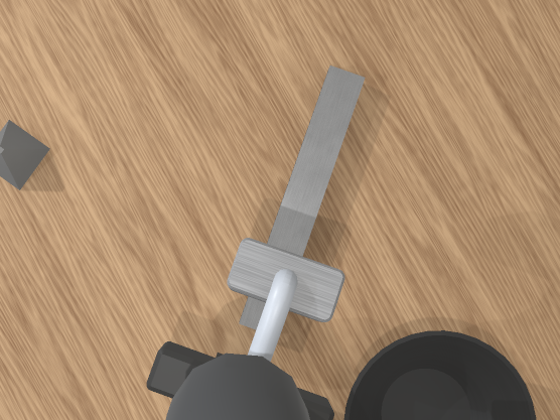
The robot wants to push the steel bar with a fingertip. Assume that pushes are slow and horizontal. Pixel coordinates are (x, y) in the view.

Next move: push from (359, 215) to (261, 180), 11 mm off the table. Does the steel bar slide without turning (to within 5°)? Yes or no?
No
